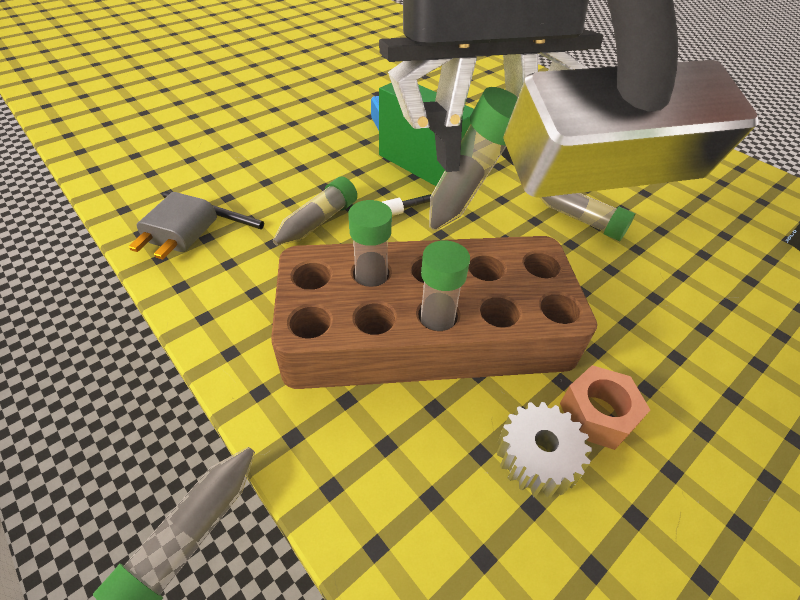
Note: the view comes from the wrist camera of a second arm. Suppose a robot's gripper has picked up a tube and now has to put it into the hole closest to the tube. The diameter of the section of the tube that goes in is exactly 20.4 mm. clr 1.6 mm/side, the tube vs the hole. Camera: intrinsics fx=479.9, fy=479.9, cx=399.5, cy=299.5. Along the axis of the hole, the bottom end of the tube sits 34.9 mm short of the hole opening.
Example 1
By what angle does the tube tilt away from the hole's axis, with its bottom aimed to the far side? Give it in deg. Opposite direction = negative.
3
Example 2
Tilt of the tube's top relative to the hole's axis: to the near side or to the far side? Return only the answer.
Near side
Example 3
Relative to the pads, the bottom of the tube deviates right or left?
Left
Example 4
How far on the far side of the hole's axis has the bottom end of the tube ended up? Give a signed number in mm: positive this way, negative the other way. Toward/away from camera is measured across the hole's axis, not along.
-0.4
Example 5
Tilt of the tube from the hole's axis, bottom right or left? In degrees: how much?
Left, 19 deg
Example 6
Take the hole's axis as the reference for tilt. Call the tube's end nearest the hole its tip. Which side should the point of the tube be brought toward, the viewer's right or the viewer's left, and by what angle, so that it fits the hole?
The viewer's right, 19°
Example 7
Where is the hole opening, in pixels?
(429,269)
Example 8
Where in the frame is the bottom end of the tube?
(433,227)
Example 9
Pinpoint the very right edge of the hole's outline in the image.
(447,271)
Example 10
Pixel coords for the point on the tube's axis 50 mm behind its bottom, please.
(473,161)
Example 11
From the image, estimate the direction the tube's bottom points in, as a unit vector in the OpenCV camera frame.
[-0.35, 0.56, 0.75]
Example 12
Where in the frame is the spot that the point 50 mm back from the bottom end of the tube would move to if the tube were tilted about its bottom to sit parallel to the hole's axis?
(441,151)
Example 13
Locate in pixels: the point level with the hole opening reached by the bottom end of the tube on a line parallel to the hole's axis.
(428,269)
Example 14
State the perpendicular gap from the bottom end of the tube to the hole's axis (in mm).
0.6 mm
